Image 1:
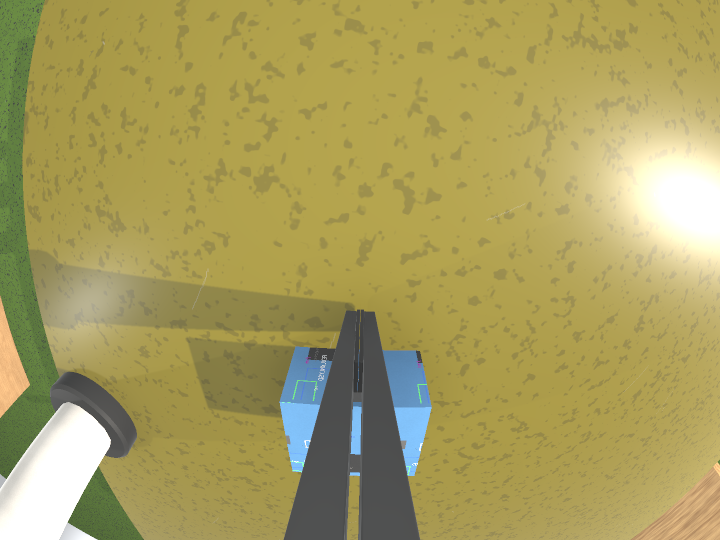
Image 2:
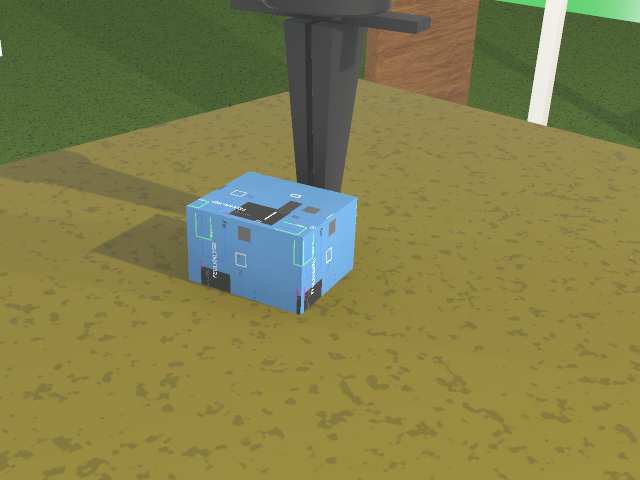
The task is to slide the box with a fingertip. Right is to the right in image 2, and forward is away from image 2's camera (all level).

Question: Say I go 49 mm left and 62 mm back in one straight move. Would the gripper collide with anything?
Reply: Yes
